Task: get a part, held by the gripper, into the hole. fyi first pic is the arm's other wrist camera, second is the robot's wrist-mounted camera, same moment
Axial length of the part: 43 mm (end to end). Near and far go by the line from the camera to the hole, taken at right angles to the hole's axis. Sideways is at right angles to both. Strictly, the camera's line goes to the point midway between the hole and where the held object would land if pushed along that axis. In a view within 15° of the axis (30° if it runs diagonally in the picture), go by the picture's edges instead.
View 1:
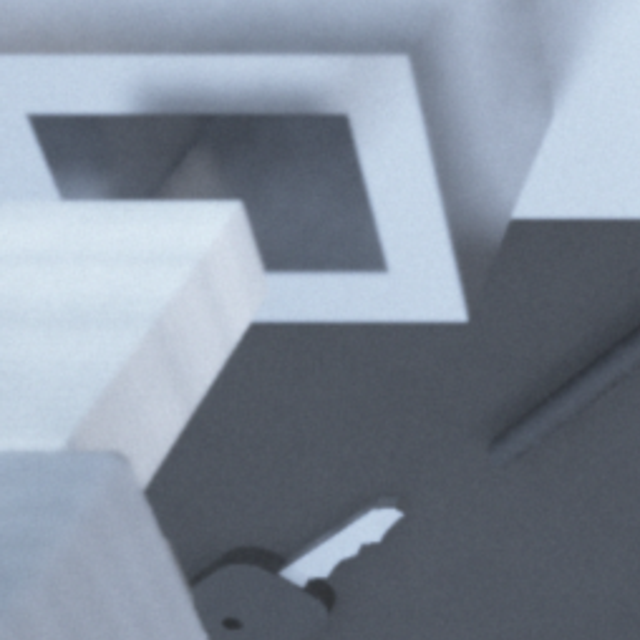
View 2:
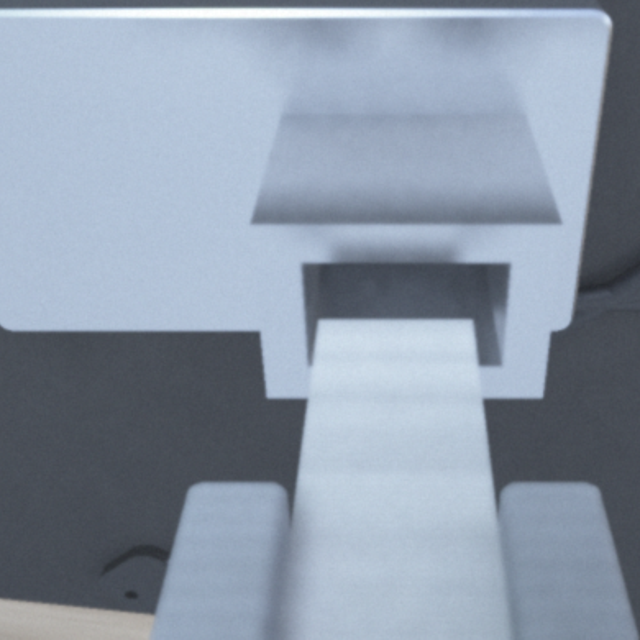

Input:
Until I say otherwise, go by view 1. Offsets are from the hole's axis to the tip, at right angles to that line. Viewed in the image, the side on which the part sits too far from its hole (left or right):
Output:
Left
